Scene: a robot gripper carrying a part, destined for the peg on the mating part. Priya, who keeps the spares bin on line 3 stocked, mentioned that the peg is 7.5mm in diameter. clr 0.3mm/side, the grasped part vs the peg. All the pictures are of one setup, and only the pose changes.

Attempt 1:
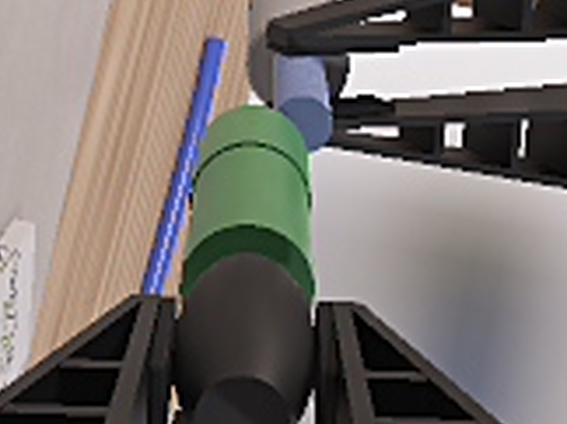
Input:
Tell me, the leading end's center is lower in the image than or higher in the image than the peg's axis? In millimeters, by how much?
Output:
Lower, 4 mm
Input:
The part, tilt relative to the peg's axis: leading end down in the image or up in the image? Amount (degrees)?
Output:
0°
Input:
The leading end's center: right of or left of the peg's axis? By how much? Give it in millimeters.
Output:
Left, 6 mm
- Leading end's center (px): [251, 159]
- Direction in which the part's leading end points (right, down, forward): [-0.01, -0.34, 0.94]

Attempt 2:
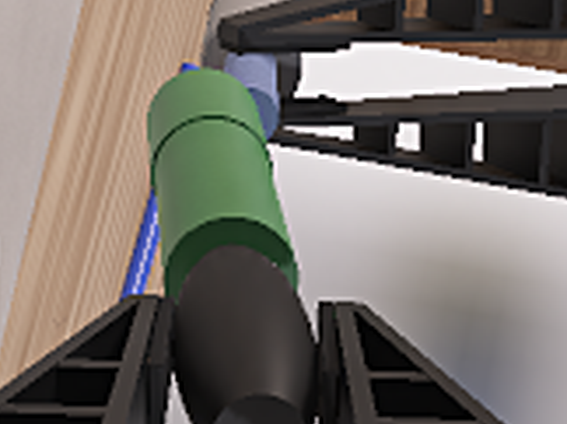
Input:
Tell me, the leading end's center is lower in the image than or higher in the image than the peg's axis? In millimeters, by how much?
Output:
Lower, 1 mm
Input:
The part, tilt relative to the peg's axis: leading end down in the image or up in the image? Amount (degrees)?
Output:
Up, 6°
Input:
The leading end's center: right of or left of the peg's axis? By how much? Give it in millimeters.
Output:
Left, 6 mm
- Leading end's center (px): [202, 122]
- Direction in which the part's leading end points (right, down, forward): [-0.09, -0.41, 0.91]

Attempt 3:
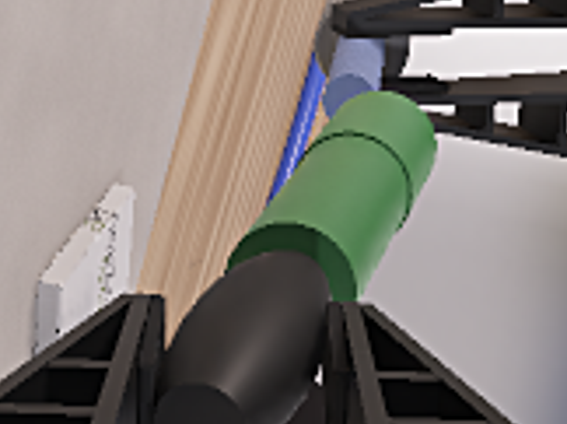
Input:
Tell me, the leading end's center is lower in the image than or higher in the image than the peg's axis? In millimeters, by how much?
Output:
0 mm
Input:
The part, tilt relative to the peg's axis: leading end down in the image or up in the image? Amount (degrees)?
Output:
Up, 1°
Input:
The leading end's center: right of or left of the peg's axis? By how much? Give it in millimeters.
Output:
Right, 5 mm
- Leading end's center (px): [381, 145]
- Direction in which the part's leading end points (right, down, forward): [0.22, -0.36, 0.90]

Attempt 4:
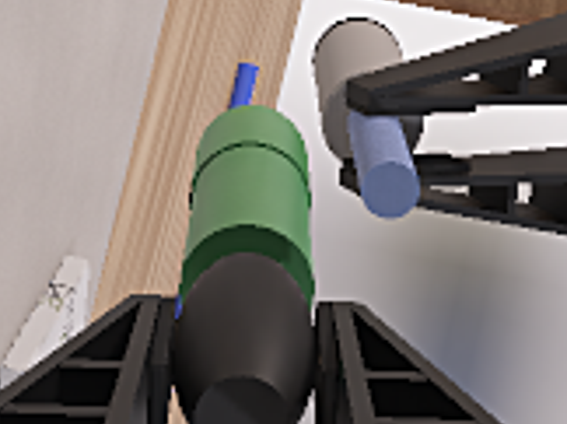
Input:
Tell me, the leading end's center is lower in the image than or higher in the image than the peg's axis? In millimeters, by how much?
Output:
Higher, 4 mm
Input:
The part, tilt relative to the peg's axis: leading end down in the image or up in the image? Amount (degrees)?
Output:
0°
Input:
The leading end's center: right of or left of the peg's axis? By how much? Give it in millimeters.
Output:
Left, 18 mm
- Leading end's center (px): [251, 159]
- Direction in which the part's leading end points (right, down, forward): [-0.01, -0.34, 0.94]

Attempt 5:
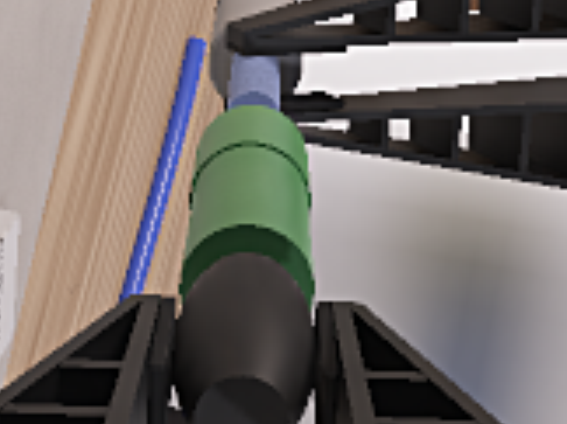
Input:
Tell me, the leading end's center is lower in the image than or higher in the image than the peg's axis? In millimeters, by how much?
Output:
0 mm
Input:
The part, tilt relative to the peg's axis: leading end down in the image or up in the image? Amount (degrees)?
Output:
0°
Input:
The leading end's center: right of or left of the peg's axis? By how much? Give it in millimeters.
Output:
0 mm
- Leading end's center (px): [251, 159]
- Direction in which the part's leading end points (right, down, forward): [-0.01, -0.34, 0.94]

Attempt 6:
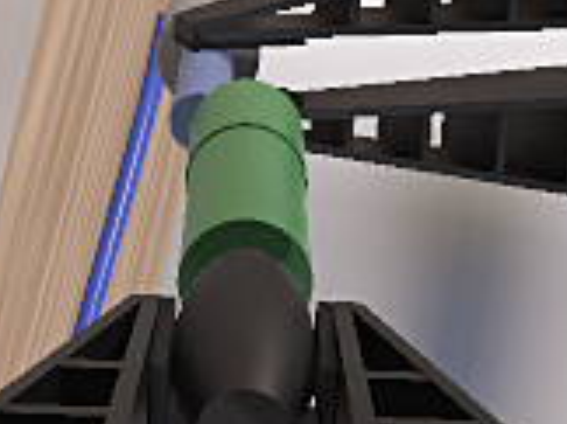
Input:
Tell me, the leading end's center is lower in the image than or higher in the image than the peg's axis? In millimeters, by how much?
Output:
Lower, 1 mm
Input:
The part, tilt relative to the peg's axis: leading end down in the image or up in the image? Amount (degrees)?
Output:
Up, 2°
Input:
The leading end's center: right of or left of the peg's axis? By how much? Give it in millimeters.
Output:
Right, 6 mm
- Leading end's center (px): [246, 133]
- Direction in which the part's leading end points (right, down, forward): [-0.01, -0.39, 0.92]

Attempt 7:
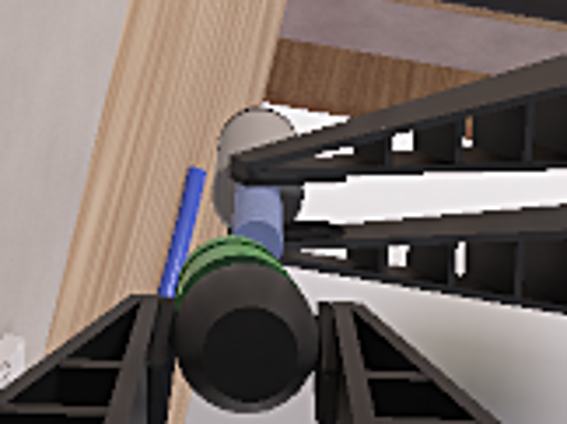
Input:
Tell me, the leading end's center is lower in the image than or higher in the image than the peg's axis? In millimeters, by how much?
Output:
Higher, 1 mm
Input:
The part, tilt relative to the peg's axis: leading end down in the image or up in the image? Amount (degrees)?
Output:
Down, 11°
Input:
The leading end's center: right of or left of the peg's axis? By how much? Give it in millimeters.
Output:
Left, 3 mm
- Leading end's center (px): [231, 290]
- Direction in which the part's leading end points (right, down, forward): [-0.05, -0.09, 1.00]

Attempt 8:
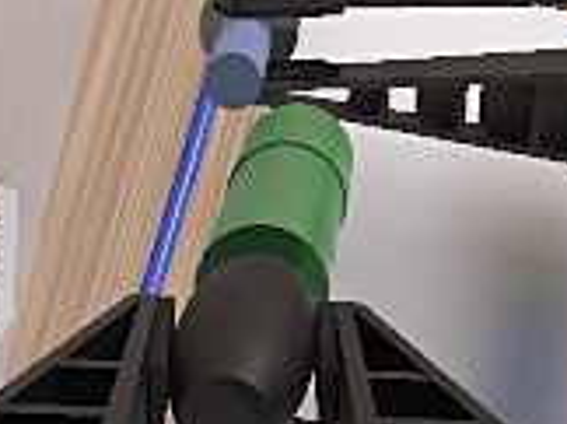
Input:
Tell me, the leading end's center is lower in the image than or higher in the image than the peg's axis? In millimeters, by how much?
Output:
Lower, 8 mm
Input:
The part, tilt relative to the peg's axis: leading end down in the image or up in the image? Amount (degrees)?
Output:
0°
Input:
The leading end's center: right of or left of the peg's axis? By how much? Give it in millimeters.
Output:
Right, 9 mm
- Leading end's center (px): [298, 158]
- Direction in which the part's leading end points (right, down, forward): [0.08, -0.34, 0.94]
